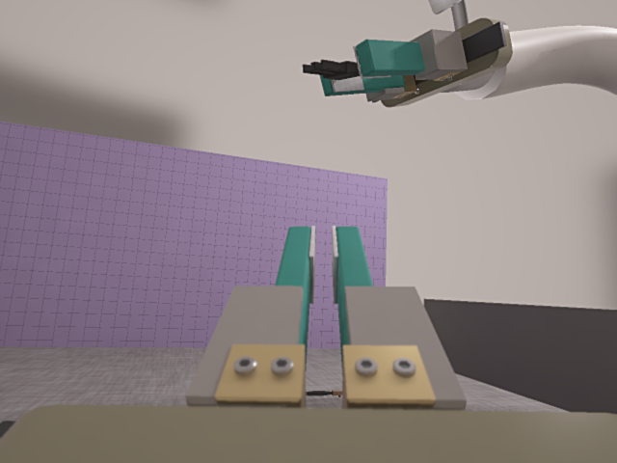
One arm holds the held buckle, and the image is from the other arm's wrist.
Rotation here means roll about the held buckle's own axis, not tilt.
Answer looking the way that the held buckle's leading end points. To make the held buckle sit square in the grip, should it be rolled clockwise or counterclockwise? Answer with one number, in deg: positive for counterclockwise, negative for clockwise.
-12

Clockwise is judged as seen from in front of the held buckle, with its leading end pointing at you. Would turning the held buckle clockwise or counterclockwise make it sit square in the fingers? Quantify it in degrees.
Counterclockwise, 12°
